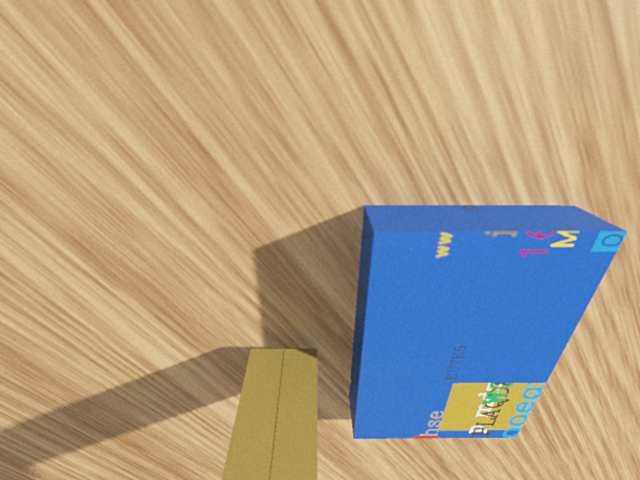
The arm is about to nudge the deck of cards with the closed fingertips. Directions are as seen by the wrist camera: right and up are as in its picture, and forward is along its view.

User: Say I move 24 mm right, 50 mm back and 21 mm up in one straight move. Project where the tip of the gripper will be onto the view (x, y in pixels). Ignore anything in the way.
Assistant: (377, 356)

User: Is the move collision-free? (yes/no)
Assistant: yes
